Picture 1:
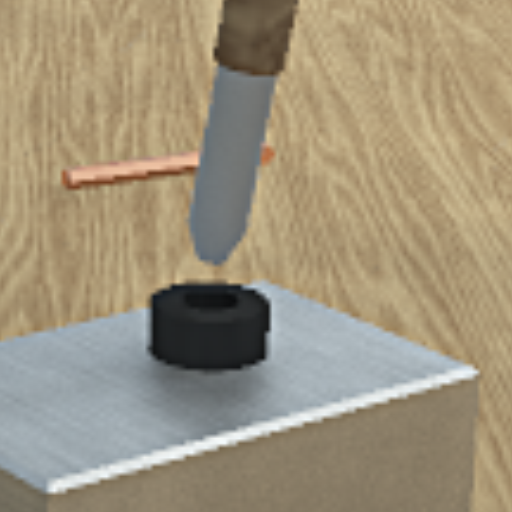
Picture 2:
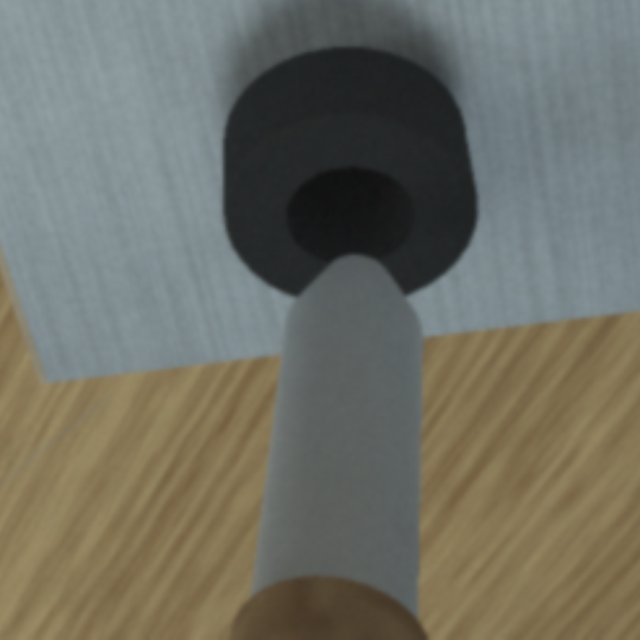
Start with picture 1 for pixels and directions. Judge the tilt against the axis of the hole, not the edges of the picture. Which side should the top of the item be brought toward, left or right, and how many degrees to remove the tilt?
Left, 8.6°
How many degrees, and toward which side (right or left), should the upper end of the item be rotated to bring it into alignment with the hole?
8.6° to the left
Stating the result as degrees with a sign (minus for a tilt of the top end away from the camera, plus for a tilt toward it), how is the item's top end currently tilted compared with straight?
+2.5°
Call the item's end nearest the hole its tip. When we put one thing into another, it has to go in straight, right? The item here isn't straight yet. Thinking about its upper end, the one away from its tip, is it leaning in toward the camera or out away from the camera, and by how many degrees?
In toward the camera, 2.5 degrees.
